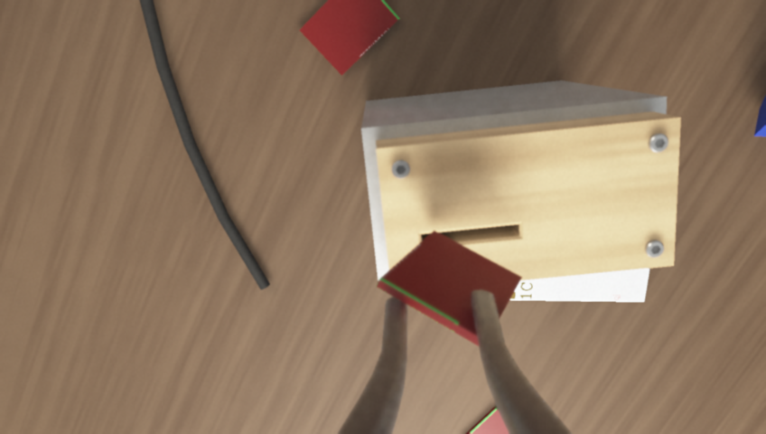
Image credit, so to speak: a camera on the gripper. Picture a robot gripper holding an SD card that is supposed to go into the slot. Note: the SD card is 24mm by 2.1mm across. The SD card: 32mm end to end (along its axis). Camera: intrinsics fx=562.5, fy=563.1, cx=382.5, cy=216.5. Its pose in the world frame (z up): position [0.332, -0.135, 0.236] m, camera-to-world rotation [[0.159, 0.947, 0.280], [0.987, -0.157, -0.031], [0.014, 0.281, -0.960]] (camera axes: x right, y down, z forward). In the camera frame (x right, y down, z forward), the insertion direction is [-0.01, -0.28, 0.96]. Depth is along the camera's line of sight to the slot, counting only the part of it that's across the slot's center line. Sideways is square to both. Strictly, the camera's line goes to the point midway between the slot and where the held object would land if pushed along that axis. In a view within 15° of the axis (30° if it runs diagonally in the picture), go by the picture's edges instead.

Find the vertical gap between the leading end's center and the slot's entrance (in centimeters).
0.68 cm
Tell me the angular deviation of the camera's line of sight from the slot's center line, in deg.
21°
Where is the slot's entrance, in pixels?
(470, 235)
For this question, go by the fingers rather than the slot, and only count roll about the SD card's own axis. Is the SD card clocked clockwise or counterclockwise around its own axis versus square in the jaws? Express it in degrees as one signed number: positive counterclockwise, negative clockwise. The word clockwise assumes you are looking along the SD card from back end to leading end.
-27
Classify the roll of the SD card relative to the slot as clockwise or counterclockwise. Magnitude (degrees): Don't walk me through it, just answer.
Clockwise, 27°
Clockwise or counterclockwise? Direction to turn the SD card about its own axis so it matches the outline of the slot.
Counterclockwise
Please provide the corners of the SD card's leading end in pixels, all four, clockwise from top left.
(434, 229), (522, 276), (518, 283), (431, 236)
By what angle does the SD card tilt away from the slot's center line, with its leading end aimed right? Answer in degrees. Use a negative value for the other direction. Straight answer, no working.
+24
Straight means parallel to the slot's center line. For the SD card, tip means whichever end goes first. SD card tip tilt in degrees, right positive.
24
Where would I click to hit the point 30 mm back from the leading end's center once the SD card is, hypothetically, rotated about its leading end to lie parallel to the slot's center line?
(502, 310)
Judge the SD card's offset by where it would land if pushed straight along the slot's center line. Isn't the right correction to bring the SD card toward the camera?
Yes
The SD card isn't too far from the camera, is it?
Yes, it is.
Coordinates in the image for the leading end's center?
(475, 256)
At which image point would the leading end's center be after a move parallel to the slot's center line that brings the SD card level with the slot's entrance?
(471, 247)
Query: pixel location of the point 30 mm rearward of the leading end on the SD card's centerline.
(433, 308)
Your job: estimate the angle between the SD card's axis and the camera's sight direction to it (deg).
27°
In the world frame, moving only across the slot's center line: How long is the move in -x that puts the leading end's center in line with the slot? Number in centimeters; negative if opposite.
+0.30
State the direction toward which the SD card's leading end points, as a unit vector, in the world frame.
[0.04, 0.44, -0.90]
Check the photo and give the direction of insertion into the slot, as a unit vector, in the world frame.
[0.00, 0.00, -1.00]
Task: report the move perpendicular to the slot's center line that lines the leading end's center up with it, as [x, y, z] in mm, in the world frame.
[-3.0, 0.2, 0.0]
